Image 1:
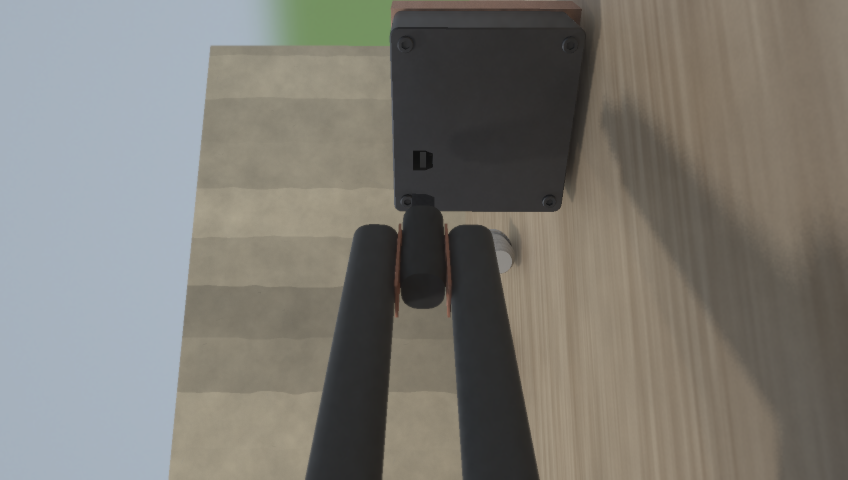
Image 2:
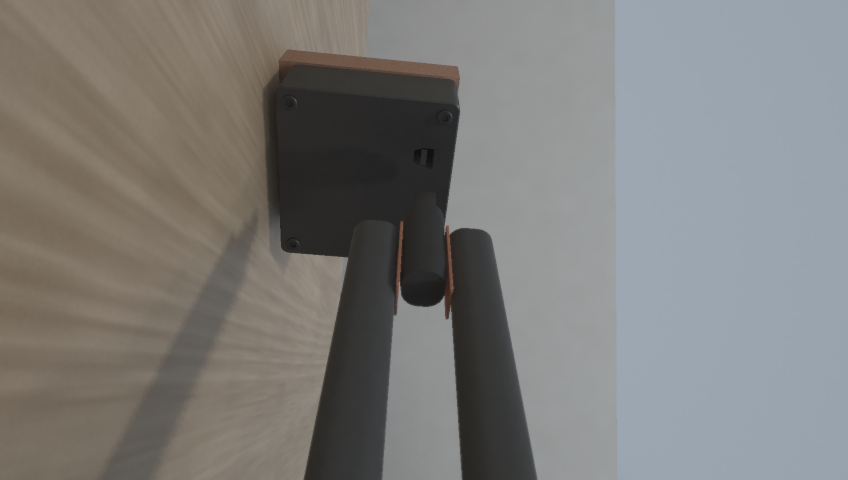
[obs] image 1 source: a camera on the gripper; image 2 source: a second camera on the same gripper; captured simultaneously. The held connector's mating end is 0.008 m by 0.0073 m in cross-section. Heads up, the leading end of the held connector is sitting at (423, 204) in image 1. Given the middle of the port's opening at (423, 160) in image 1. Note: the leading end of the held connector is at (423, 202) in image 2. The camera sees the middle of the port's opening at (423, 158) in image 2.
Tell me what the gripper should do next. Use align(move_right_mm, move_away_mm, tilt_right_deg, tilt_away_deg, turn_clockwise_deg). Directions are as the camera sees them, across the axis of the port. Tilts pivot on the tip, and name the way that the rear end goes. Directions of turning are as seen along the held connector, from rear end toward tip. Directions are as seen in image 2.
align(0.0, -0.1, 0, 0, 0)
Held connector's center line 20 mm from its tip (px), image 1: (423, 235)
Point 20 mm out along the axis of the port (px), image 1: (423, 183)
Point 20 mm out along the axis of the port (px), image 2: (423, 181)
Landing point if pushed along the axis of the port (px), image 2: (423, 158)
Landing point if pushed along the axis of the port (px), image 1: (423, 160)
